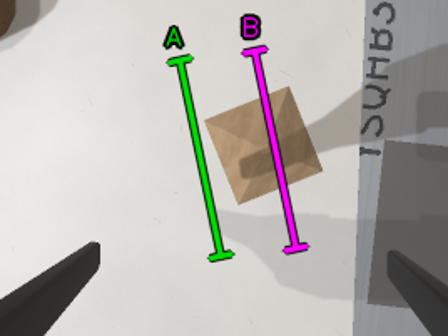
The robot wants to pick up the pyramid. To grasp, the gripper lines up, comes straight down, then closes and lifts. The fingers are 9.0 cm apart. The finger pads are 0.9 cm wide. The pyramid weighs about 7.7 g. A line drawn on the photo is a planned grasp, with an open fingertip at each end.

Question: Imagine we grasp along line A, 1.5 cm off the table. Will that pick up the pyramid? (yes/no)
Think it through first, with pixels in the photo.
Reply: Open fingertips: (179, 60) and (220, 256)
Way in: clear.
Between the pads: nothing. They close 1.4 cm short of it.
Answer: no
